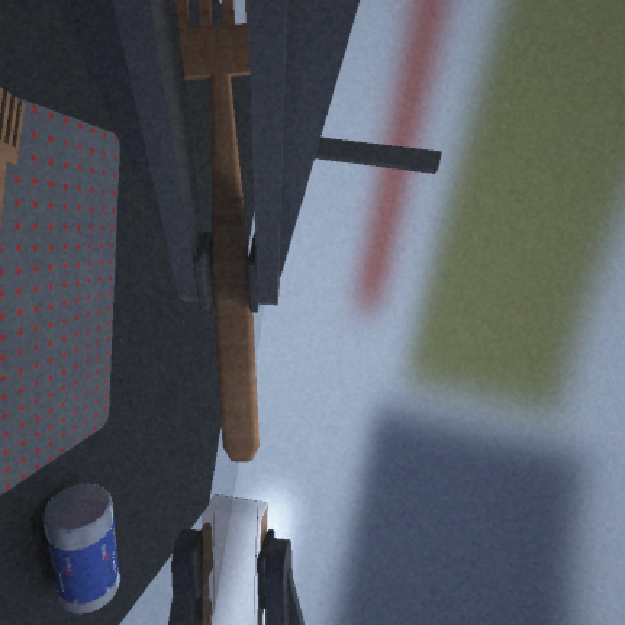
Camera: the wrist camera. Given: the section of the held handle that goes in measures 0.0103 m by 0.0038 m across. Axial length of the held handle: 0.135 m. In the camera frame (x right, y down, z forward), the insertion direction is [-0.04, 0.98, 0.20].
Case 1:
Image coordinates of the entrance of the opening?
(236, 506)
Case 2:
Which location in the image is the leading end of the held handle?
(241, 459)
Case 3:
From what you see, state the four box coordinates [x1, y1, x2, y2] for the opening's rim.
[214, 499, 258, 514]
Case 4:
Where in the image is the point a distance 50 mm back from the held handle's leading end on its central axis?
(231, 277)
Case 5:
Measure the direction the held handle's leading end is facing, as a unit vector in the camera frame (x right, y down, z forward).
[0.03, 0.98, 0.19]
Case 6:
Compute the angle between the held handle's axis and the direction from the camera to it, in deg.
65°
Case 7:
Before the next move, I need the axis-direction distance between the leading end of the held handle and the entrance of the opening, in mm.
12 mm
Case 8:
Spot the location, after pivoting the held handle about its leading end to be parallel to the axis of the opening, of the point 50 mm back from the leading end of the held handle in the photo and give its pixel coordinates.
(247, 277)
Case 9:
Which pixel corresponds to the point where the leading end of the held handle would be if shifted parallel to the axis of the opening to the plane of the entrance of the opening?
(240, 497)
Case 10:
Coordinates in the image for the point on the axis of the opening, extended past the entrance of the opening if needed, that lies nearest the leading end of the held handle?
(237, 467)
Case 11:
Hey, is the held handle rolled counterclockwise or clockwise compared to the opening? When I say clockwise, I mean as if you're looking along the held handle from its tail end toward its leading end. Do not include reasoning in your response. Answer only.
counterclockwise
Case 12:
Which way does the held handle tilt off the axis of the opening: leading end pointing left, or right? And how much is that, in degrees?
right, 4°
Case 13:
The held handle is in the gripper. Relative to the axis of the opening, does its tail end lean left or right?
left
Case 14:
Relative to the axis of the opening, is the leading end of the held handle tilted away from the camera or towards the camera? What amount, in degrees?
towards, 1°
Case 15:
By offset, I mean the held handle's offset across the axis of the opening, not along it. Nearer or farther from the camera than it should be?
farther
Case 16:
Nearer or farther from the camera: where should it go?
nearer
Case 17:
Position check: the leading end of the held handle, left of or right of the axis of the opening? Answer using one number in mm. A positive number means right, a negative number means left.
1
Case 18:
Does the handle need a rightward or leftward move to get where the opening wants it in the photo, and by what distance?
Leftward, 1 mm
